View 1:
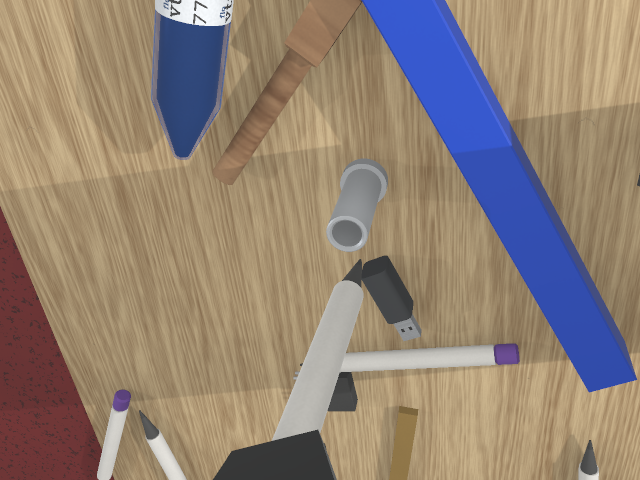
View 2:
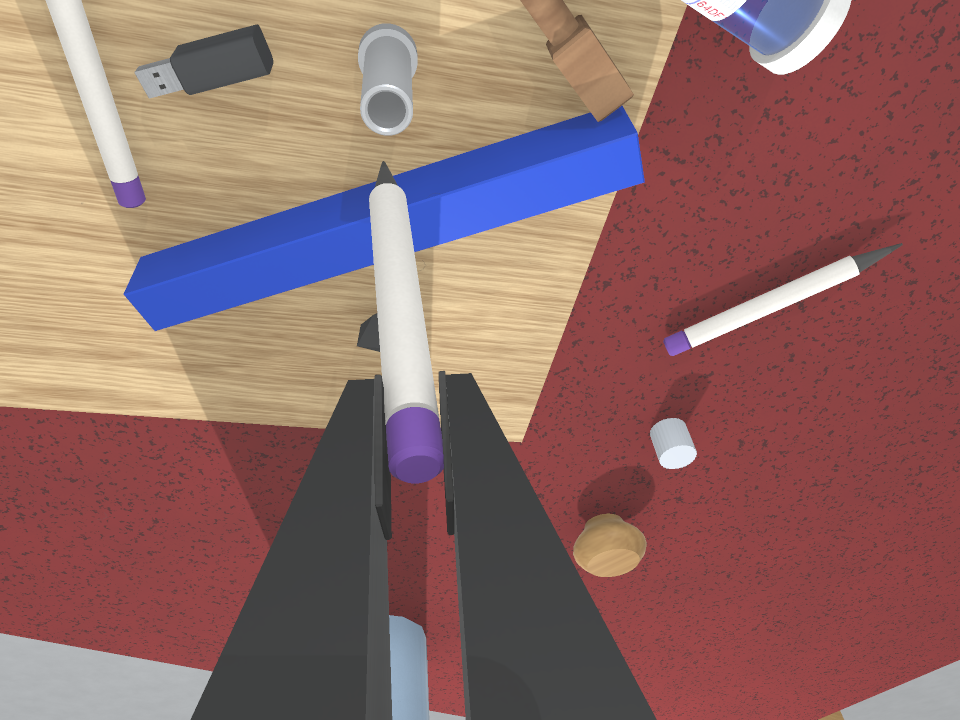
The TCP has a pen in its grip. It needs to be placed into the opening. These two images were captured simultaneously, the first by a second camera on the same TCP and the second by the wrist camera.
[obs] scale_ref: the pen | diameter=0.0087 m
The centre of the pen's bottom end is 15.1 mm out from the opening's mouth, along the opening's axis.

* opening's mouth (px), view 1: (346, 234)
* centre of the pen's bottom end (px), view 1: (360, 260)
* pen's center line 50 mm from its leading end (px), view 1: (321, 366)
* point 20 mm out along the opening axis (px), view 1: (335, 268)
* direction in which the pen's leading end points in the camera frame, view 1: [0.24, -0.47, 0.85]
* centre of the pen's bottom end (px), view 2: (383, 162)
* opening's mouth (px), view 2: (386, 111)
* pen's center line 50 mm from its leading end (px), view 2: (396, 278)
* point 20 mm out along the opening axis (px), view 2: (385, 146)
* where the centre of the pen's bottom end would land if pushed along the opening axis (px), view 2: (384, 136)
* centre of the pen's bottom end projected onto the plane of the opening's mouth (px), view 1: (367, 234)
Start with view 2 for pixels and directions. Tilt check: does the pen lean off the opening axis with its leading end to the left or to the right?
left
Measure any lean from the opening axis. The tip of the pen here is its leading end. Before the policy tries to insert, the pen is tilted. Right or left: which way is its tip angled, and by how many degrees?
Left, 4 degrees
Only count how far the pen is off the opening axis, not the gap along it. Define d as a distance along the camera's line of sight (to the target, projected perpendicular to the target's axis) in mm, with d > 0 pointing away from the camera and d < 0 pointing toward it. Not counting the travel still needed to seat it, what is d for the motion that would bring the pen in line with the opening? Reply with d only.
-7
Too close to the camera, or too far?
Too far.
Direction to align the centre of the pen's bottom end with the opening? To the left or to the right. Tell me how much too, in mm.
0 mm
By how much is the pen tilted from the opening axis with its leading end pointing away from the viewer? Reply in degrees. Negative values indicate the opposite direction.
1
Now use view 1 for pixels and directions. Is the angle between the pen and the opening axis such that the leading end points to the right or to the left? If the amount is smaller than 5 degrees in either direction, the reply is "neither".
neither
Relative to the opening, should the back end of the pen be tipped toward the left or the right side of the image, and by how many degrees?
Toward the right side, 2 degrees
